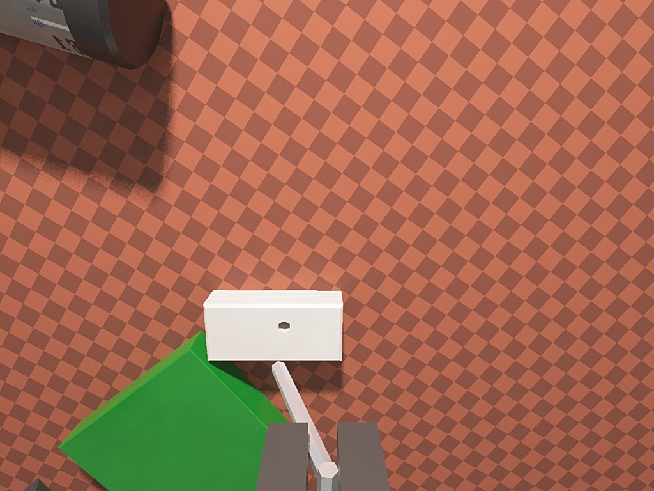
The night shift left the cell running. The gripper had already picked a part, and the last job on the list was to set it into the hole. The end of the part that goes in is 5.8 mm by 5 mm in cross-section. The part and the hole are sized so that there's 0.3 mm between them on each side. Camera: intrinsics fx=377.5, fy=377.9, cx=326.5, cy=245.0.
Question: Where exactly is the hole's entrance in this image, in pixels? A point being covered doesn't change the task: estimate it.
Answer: [284, 326]
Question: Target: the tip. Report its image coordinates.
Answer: [278, 366]
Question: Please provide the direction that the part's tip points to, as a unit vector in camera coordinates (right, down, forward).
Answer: [-0.37, -0.28, 0.89]
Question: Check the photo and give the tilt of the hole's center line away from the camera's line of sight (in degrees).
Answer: 28
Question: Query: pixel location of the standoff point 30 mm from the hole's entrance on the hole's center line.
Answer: [277, 361]
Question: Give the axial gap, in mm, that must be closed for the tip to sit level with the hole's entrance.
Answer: 31.3 mm
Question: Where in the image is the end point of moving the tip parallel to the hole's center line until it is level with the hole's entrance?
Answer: [284, 329]
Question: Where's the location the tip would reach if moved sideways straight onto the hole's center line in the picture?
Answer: [277, 363]
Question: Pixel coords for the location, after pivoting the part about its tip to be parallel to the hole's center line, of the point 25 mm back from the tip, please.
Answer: [270, 408]
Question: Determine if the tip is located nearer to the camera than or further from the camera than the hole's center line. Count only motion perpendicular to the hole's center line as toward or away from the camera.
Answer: Further
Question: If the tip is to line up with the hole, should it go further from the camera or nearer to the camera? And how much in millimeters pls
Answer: 1.5 mm nearer
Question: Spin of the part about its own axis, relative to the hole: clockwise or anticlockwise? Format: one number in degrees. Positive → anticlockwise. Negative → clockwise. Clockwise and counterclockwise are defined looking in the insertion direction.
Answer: 0
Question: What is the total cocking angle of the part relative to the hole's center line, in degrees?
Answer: 21
